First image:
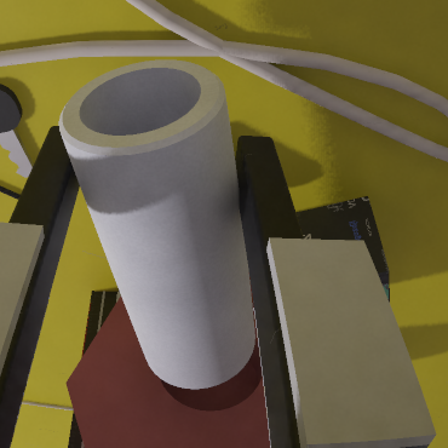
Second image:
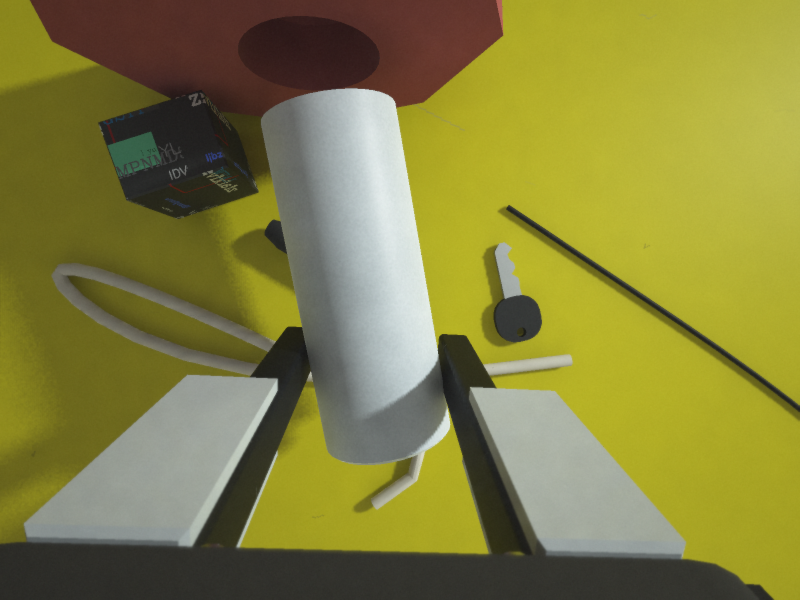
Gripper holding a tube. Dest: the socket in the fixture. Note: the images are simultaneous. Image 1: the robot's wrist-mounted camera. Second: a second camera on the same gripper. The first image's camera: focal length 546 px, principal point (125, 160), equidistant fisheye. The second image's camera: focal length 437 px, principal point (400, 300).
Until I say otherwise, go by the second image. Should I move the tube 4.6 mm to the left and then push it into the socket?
Not yet. Swing the tube's tail end 8 degrees to the left and 3 degrees nearer to the camera, pivoting on its tip. Then make that move, and slide it straight in.
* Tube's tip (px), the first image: (199, 340)
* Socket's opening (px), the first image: (210, 362)
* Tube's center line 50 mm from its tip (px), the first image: (176, 246)
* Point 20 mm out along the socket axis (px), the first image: (212, 336)
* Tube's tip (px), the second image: (329, 116)
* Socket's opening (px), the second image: (311, 59)
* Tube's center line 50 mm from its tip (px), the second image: (360, 281)
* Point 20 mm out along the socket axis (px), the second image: (314, 127)
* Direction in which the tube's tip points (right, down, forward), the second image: [-0.17, -0.98, -0.10]
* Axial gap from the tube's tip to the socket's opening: 16.9 mm
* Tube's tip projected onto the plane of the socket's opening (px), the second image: (326, 59)
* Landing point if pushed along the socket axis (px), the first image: (198, 361)
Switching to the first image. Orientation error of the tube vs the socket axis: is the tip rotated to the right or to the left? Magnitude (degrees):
Right, 8 degrees
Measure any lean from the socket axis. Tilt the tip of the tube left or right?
Left
